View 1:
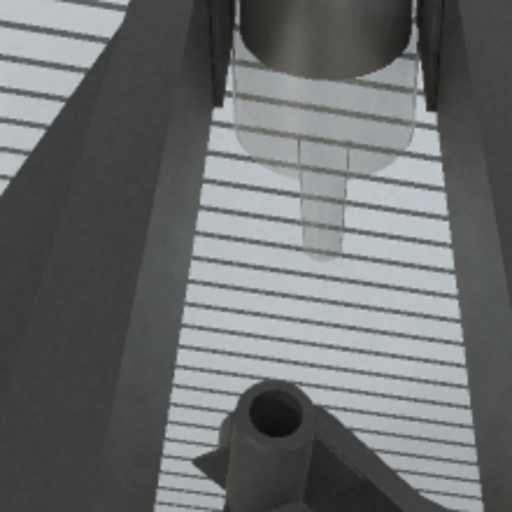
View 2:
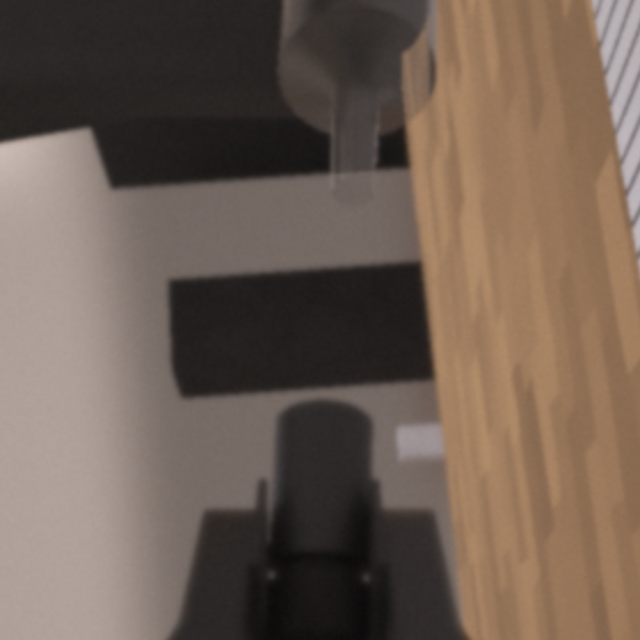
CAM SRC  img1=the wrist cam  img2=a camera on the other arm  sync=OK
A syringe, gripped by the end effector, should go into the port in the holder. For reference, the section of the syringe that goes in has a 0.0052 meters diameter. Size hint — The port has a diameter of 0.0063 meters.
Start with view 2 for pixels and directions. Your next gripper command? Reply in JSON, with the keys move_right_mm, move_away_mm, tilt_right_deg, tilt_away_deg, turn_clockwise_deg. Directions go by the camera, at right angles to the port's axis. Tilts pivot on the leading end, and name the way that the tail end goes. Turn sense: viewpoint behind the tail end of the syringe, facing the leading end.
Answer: {"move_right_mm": -2.1, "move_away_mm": 2.5, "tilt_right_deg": -1, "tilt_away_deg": -6, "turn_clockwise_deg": 0}
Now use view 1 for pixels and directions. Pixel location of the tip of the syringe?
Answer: (322, 246)
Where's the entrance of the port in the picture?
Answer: (276, 413)
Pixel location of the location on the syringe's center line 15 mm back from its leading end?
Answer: (324, 136)
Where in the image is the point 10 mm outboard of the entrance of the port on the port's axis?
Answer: (284, 356)
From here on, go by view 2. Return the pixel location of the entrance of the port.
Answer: (324, 420)
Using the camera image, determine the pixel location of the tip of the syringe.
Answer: (352, 192)
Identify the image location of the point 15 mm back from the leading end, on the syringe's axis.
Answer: (356, 90)
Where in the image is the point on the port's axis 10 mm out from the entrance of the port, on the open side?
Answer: (327, 330)
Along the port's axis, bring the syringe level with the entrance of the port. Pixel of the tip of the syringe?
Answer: (347, 408)
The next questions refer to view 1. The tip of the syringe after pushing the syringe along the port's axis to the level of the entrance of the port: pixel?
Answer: (298, 398)
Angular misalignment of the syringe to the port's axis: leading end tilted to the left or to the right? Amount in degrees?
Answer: Right, 6°
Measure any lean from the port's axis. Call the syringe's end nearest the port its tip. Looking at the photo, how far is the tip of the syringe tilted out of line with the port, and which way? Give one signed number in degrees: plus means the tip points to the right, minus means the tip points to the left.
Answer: 6°
